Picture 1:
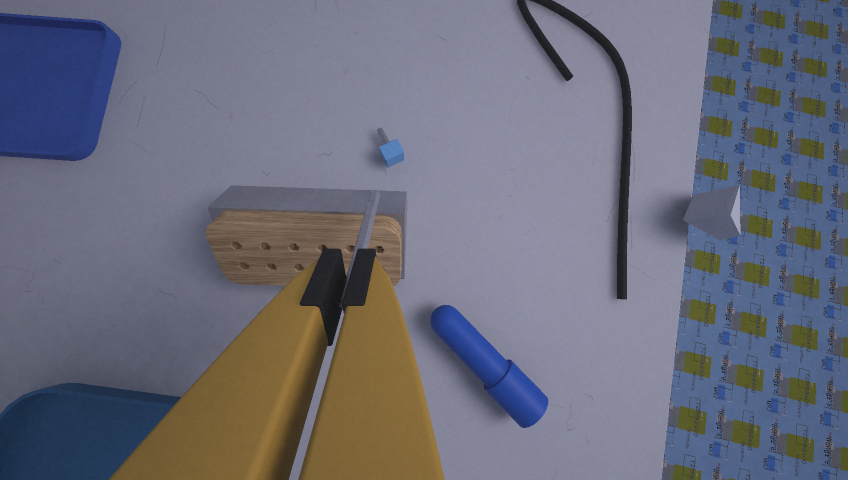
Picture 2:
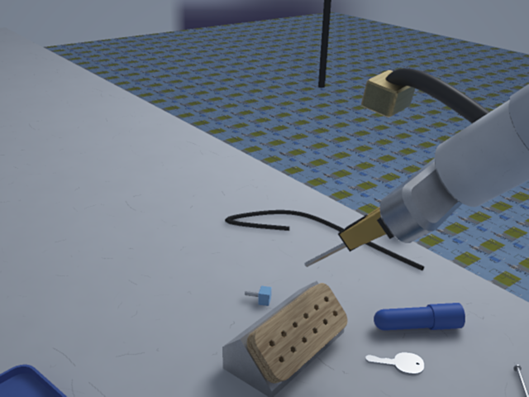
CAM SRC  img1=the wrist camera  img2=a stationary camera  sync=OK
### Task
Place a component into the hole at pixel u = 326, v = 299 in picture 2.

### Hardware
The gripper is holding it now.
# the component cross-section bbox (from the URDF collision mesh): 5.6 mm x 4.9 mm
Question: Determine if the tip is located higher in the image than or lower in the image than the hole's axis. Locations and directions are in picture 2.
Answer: higher

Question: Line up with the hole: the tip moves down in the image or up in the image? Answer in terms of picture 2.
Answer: down

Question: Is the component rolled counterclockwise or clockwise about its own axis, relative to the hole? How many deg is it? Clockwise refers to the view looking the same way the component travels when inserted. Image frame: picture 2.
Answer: Unclear from this view: probably between 25° clockwise and 8° counterclockwise. I'd look again from closer, or from another side.

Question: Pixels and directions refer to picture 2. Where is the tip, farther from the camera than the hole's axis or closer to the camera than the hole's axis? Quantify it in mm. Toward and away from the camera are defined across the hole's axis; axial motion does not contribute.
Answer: closer, 5 mm
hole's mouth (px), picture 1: (378, 250)
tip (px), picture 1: (375, 193)
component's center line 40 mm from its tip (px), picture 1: (363, 237)
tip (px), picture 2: (306, 264)
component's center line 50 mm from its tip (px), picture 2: (340, 247)
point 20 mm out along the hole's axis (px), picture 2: (340, 293)
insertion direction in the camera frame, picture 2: [-0.57, 0.41, 0.71]
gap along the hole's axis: 1 mm
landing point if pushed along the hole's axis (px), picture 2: (305, 265)
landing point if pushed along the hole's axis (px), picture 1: (375, 192)

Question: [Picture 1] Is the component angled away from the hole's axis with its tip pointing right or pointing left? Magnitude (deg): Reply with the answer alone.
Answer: 0°
